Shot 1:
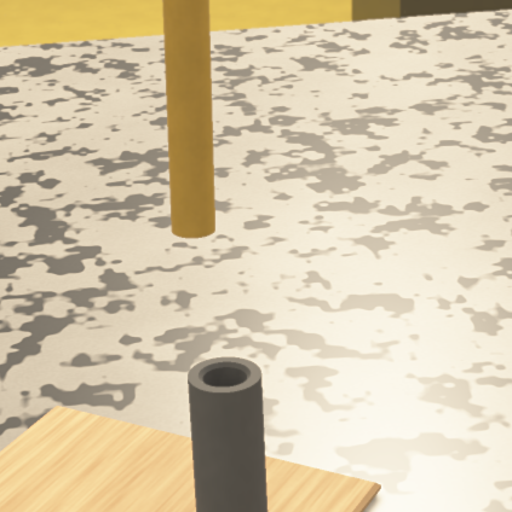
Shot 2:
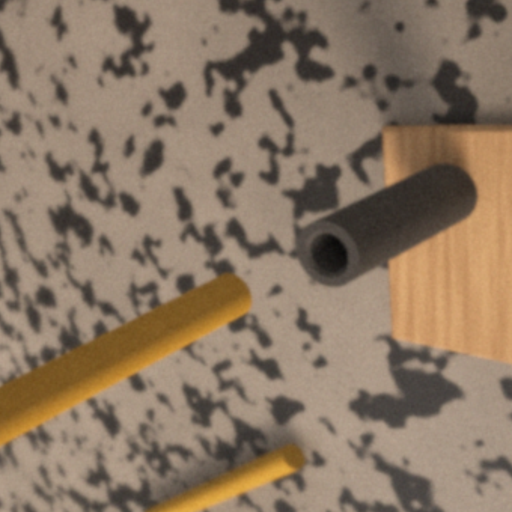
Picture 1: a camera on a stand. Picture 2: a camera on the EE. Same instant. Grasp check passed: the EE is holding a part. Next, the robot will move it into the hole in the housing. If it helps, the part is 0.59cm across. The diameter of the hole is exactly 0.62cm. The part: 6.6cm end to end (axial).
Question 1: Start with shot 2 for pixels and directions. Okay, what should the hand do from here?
Shift the part 0.9 mm down in the image and 3.1 mm farther from the camera. Then push it straight in.
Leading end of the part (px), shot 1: (193,229)
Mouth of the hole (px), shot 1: (224,374)
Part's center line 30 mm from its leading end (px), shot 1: (186,9)
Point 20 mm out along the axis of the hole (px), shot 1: (217,241)
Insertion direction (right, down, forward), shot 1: [0.05, 0.93, 0.36]
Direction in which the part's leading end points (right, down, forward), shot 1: [0.02, 0.94, 0.35]
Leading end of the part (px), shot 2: (233,293)
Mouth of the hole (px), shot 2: (326,254)
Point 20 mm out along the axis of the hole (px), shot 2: (234,301)
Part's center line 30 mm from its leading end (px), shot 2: (54,387)
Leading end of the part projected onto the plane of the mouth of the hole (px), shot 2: (339,240)
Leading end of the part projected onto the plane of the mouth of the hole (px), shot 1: (202,378)

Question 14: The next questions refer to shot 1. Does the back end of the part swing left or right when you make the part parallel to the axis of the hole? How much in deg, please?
Left, 1°

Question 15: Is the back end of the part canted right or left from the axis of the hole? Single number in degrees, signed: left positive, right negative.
-1
